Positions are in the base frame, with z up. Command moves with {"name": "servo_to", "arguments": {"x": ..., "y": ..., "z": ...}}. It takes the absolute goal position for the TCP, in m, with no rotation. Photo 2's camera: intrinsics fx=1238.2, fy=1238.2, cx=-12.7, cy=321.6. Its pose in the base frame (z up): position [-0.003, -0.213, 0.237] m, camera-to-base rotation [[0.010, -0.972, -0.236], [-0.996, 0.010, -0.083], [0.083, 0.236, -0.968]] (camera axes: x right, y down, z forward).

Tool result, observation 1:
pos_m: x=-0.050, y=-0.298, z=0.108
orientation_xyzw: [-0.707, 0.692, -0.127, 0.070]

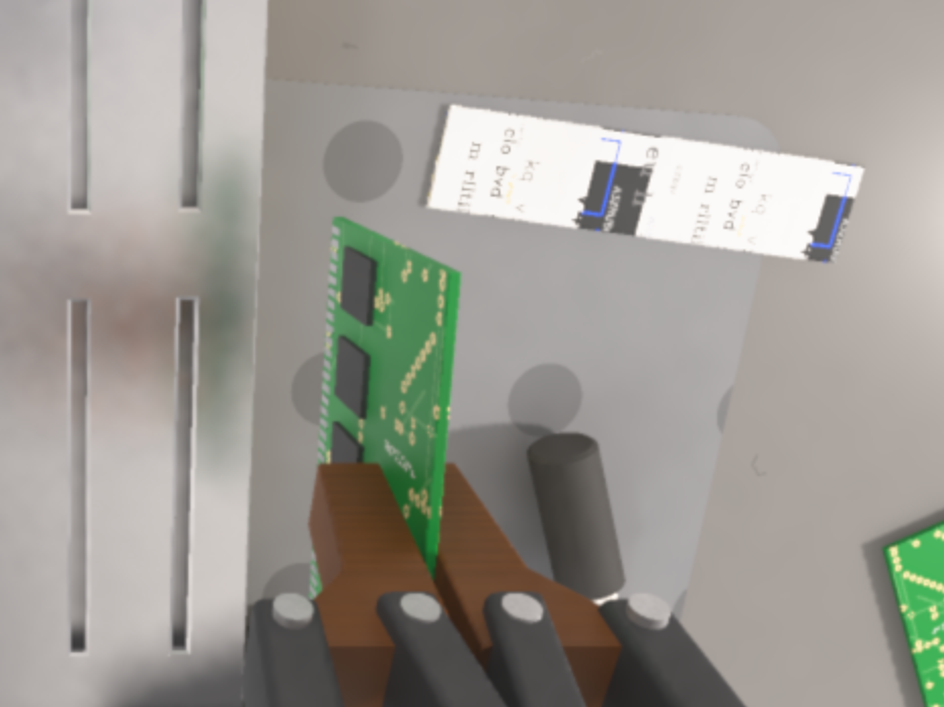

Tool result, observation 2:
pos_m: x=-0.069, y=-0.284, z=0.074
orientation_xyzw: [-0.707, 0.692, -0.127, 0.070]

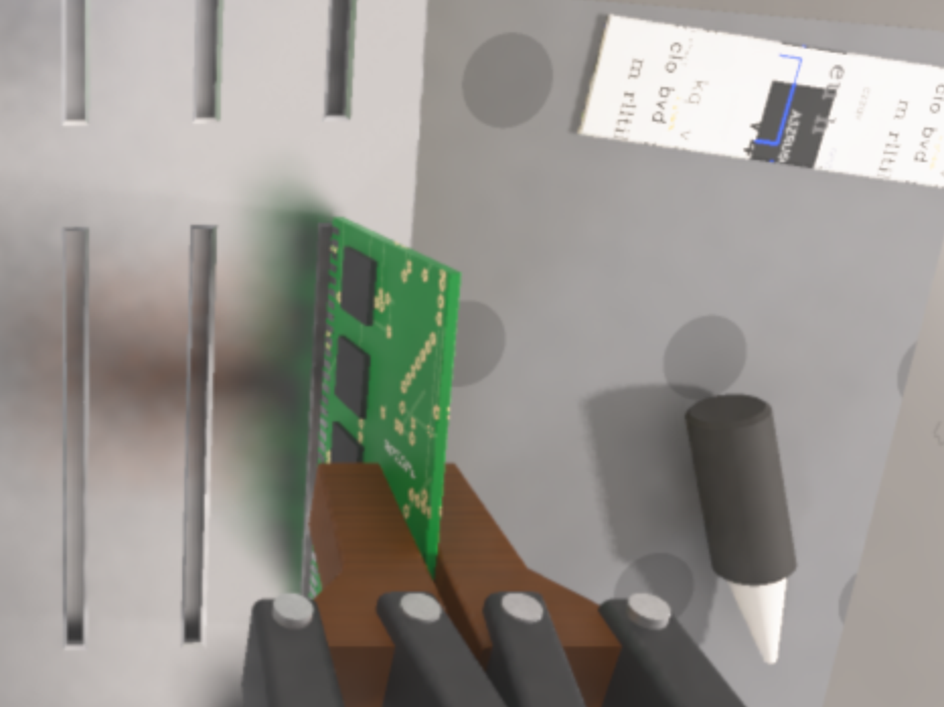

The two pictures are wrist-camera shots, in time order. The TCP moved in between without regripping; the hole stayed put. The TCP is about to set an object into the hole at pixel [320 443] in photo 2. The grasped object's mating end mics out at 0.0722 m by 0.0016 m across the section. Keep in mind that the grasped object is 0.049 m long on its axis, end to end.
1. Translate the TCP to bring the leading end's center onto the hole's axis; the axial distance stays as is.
{"name": "servo_to", "arguments": {"x": -0.071, "y": -0.284, "z": 0.074}}
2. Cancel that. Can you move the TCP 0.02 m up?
{"name": "servo_to", "arguments": {"x": -0.069, "y": -0.284, "z": 0.094}}
